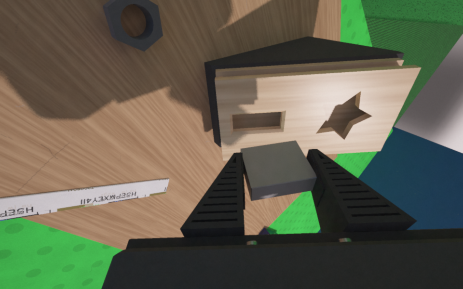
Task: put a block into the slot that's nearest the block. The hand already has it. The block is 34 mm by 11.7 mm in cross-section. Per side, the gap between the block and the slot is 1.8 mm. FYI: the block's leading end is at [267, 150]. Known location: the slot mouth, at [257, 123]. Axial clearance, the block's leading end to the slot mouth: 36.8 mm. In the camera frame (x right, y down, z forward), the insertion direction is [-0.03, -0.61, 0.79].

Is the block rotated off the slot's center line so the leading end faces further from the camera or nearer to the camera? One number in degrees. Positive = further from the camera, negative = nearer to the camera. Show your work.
If it were straight, the block would be seen about 41° from end-on
It's seen about 48° from end-on
Its rear end leans 48 - 41 = 7° further from the camera, so its leading end points nearer to the camera
Answer: -7
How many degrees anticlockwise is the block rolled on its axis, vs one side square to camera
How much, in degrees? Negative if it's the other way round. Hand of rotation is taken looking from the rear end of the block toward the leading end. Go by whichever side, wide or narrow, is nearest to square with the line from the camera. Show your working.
Across its leading end, its midline runs from [240, 155] to [294, 146]
Square to the camera, that would run from [242, 160] to [294, 140]
So it's rolled about 19° clockwise
Answer: -19
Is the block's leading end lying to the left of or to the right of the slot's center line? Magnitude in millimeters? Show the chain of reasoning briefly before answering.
Leading end at [267, 150], slot at [257, 123]
Gap along the axis ≈ 36.8 mm
Pushed straight in, it lands at [259, 120]
Its miss has a component of 2.6 px to the right
Scale that way ≈ 1.34 px/mm
Offset = 2.6 / 1.34 = 1.9 mm
Answer: Right, 1.9 mm
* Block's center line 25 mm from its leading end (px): [280, 183]
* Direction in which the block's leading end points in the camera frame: [-0.16, -0.66, 0.73]
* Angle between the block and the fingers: 9 degrees
